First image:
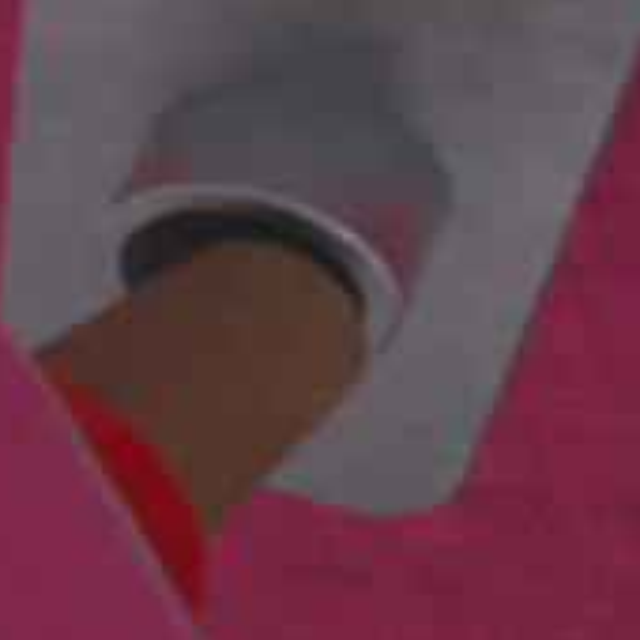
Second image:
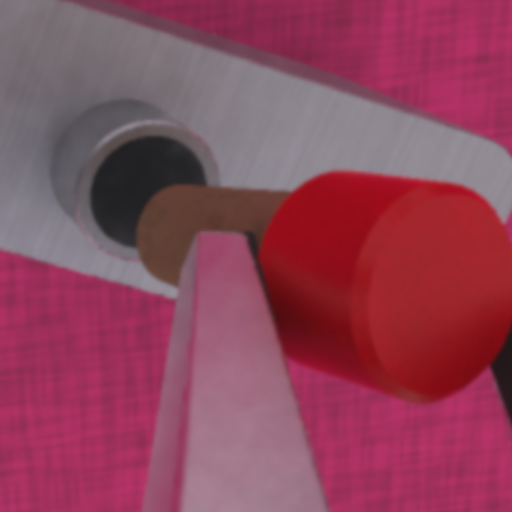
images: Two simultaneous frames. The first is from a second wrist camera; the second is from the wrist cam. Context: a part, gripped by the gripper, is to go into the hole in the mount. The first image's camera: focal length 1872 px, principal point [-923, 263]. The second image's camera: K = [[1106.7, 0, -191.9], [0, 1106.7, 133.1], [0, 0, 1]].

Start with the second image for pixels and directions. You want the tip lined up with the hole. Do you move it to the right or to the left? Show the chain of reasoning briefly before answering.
Tip at [177, 234], hole at [148, 192]
Gap along the axis ≈ 5.0 mm
Pushed straight in, it lands at [162, 220]
Its miss has a component of 16.5 px to the right
Scale that way ≈ 7.84 px/mm
Offset = 16.5 / 7.84 = 2.1 mm
Final answer: Left

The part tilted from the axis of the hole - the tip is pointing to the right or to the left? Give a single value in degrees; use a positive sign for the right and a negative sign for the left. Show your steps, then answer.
Tip at [177, 234]
30 mm back along its center line: [386, 282]
If it were straight, that would be at [301, 347]
The difference has a component of 88.3 px to the right
At about 10.16 px/mm, that's 88.3 / 10.16 = 8.7 mm
Its back end leans asin(8.7 / 30) = 17° that way, so its tip points to the left
Final answer: -17

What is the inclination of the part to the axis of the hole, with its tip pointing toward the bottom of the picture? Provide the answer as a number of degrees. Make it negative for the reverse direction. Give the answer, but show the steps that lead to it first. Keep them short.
Tip at [177, 234]
30 mm back along its center line: [386, 282]
If it were straight, that would be at [301, 347]
The difference has a component of 54.5 px toward the top of the picture
At about 9.76 px/mm, that's 54.5 / 9.76 = 5.6 mm
Its back end leans asin(5.6 / 30) = 11° that way, so its tip points toward the bottom of the picture
Final answer: 11

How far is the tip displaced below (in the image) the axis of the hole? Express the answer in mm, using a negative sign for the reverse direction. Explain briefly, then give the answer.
Tip at [177, 234], hole at [148, 192]
Gap along the axis ≈ 5.0 mm
Pushed straight in, it lands at [162, 220]
Its miss has a component of 27.7 px toward the bottom of the picture
Scale that way ≈ 7.62 px/mm
Offset = 27.7 / 7.62 = 3.6 mm
Final answer: 3.6

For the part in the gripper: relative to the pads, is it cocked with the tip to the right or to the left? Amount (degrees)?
Left, 25°

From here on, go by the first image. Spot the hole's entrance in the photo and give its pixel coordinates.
[237, 287]

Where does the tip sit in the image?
[266, 325]

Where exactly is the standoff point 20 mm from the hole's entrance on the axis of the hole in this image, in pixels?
[130, 511]

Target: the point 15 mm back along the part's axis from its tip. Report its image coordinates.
[125, 435]

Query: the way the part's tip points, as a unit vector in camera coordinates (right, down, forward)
[0.82, -0.44, 0.38]

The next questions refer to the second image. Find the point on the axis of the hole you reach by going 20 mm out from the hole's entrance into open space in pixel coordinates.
[216, 252]

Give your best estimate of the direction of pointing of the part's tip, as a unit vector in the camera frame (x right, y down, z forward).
[-0.35, -0.07, 0.93]

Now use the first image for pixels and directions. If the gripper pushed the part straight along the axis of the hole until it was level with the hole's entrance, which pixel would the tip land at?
[292, 270]
